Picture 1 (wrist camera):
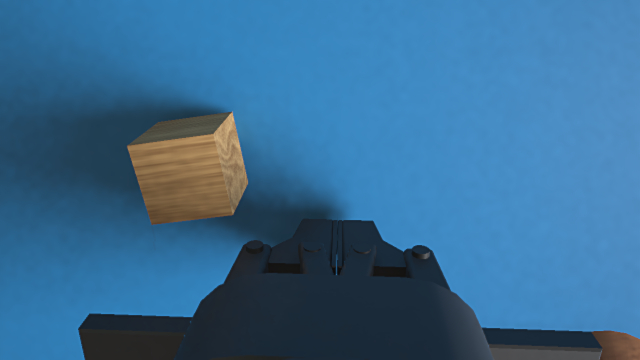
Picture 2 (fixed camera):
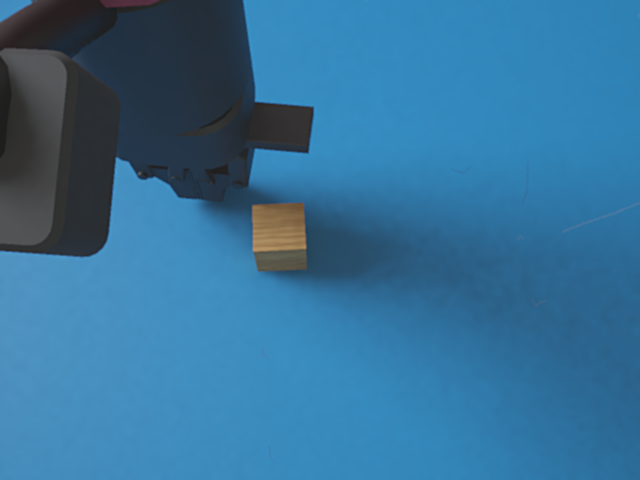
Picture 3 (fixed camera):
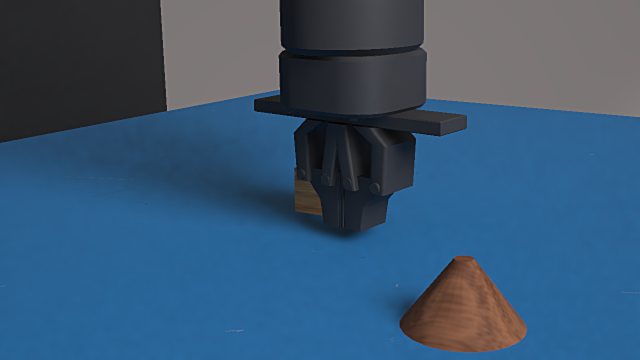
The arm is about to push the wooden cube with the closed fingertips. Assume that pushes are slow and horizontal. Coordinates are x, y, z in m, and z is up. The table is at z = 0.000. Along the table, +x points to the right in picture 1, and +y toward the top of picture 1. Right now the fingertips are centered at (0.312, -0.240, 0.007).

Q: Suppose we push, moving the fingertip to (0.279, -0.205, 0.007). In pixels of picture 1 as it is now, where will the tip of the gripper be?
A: (223, 135)

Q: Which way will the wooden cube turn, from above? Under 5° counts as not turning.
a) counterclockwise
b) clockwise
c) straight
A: a

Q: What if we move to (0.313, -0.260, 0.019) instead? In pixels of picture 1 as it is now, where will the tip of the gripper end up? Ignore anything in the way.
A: (338, 323)
